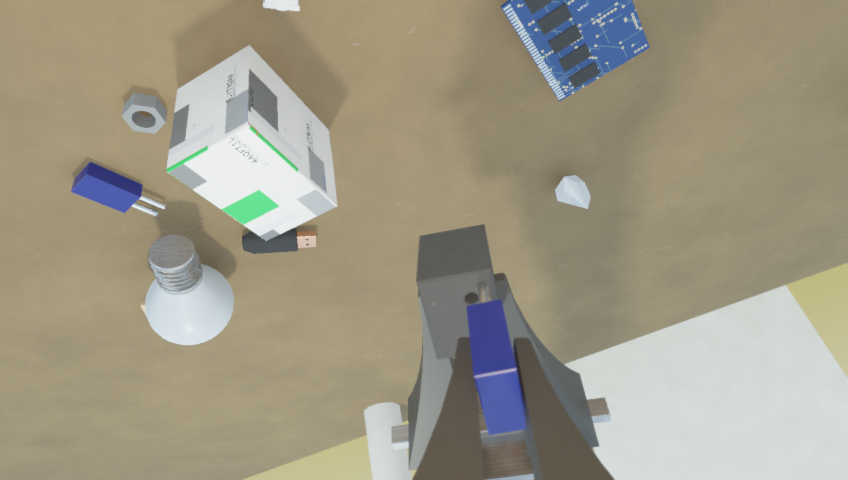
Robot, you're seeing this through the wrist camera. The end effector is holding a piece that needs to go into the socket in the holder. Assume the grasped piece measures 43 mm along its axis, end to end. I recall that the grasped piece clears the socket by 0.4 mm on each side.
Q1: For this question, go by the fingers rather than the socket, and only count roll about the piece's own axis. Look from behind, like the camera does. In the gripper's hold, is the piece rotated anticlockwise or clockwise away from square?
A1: It's rotated anticlockwise by 13 degrees.
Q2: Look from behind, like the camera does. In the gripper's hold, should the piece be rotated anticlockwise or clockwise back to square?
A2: It should be rotated clockwise by 13 degrees.
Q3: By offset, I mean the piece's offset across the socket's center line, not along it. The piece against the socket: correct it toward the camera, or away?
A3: away
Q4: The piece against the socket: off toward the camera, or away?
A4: toward the camera
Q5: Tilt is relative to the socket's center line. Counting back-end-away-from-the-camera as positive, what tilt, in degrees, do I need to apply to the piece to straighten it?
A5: 3 degrees
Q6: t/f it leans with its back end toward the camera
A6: true
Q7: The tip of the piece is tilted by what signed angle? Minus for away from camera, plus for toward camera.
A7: -3°
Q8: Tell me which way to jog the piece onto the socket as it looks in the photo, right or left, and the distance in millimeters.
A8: Left, 3.3 millimeters
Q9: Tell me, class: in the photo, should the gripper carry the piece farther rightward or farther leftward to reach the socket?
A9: It should carry it farther leftward.
